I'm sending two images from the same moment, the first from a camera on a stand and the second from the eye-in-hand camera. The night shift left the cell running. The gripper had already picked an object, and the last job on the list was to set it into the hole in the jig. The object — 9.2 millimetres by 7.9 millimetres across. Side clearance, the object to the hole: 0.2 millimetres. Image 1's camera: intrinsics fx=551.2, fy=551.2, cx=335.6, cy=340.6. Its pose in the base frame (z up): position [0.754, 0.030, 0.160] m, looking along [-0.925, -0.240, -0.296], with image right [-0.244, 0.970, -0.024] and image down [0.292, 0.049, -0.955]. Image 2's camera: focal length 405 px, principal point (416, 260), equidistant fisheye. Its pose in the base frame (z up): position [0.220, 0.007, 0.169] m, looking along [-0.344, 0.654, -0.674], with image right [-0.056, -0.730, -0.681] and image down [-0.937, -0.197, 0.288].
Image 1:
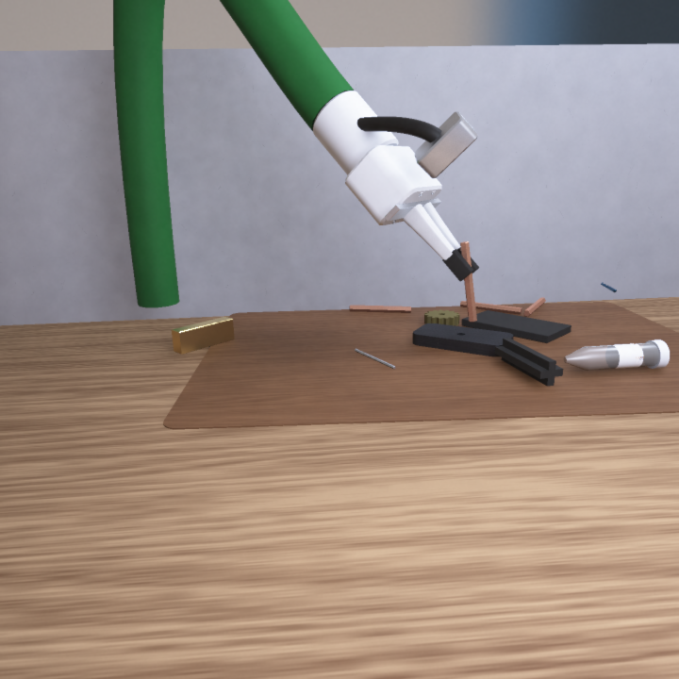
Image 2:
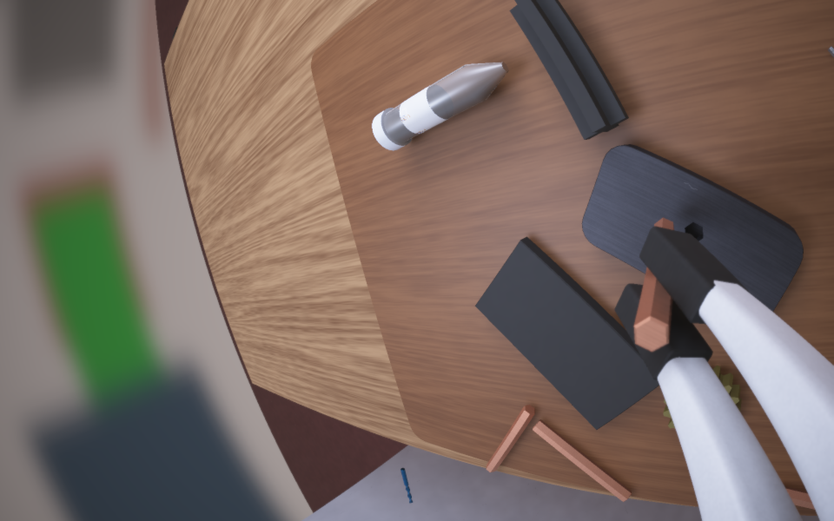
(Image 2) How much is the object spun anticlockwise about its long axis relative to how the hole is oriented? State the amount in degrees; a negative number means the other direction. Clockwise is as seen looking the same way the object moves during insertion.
+1
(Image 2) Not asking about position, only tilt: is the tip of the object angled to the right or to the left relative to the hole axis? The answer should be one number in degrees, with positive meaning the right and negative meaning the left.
-9
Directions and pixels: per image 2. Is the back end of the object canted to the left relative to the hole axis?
No
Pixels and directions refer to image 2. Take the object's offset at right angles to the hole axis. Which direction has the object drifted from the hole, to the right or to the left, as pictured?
It has drifted to the left.
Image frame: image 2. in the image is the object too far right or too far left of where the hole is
too far left
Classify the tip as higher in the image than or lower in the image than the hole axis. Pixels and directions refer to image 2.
Higher
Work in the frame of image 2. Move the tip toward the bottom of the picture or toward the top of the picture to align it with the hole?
Down
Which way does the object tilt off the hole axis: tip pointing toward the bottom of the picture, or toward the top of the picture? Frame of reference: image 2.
Up
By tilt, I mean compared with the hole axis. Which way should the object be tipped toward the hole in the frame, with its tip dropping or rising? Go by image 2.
dropping
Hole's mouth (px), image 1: (460, 334)
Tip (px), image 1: (472, 321)
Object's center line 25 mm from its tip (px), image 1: (470, 297)
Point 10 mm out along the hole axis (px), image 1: (461, 325)
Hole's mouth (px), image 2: (694, 232)
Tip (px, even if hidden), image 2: (664, 228)
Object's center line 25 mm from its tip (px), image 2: (662, 249)
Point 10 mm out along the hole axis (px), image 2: (691, 238)
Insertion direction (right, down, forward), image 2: [0.68, -0.29, 0.67]
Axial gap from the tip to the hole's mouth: 16 mm
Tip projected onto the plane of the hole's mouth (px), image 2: (670, 220)
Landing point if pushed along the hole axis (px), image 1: (472, 335)
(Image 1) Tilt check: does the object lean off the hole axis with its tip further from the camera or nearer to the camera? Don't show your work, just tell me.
Nearer
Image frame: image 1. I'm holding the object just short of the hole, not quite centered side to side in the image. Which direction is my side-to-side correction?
Leftward.
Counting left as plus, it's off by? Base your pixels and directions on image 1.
-12 mm
